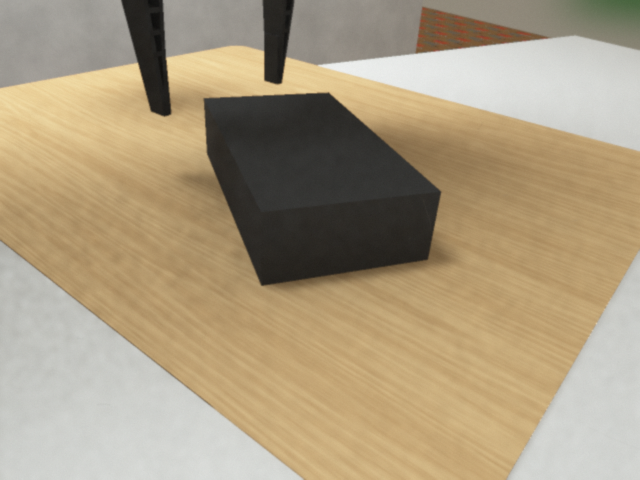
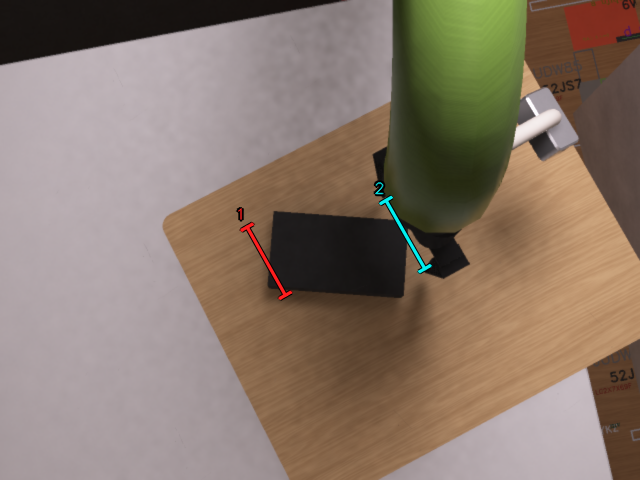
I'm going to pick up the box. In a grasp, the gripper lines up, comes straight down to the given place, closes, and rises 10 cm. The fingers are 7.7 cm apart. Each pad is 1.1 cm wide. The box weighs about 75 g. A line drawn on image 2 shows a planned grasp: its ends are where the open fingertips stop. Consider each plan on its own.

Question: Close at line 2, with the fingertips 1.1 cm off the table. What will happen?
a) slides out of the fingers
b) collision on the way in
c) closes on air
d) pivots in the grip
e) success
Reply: a

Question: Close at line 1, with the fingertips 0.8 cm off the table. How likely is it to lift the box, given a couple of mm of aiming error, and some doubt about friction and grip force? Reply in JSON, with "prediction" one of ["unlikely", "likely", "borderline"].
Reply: {"prediction": "unlikely"}
